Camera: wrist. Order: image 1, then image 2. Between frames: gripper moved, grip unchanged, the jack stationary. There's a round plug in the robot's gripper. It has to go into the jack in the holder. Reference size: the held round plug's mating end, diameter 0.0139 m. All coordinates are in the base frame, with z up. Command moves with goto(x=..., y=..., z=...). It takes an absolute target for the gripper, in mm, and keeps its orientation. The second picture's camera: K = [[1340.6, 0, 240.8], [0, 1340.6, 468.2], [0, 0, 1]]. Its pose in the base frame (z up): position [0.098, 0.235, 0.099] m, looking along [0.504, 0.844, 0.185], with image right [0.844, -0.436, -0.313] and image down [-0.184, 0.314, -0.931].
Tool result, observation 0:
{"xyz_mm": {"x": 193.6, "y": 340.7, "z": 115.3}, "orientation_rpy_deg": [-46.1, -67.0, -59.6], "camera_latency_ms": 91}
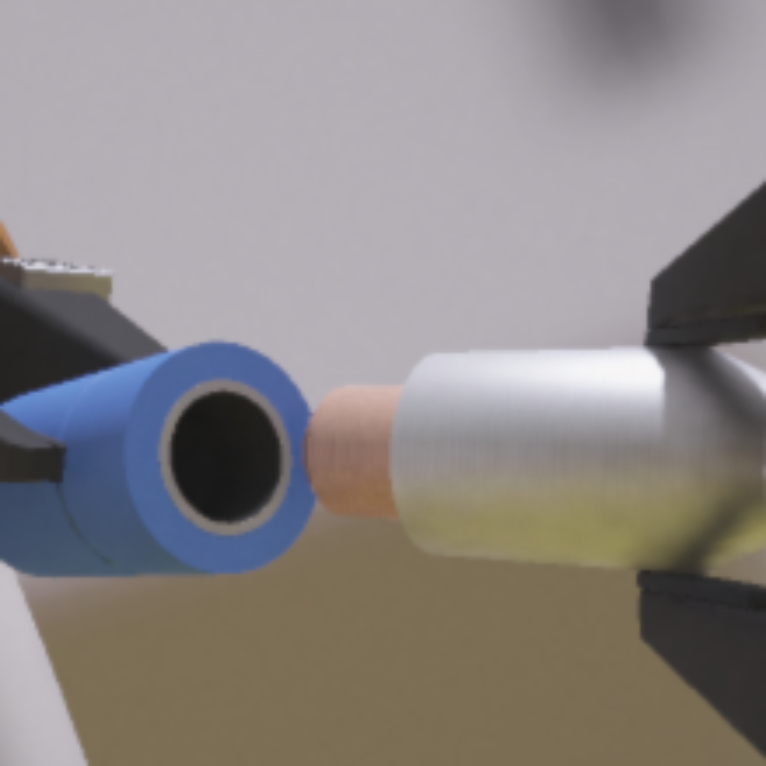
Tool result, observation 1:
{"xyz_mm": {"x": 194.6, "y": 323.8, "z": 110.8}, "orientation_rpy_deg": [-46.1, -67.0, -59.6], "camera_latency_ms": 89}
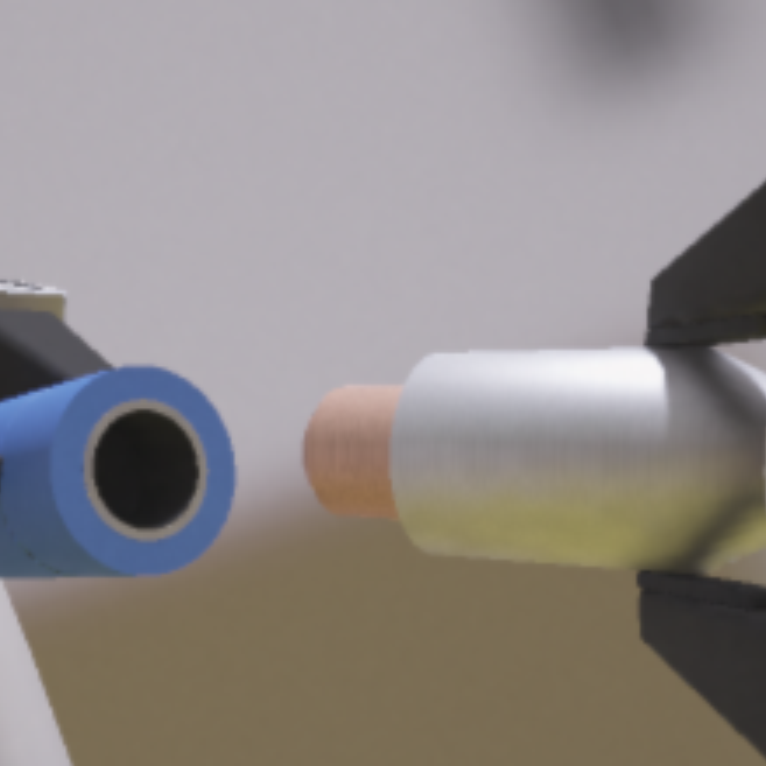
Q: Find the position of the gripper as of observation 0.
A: {"x": 193.6, "y": 340.7, "z": 115.3}
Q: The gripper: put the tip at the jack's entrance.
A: goto(x=182.2, y=342.1, z=117.2)
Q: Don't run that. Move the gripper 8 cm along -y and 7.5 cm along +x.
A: goto(x=269.6, y=243.8, z=110.8)
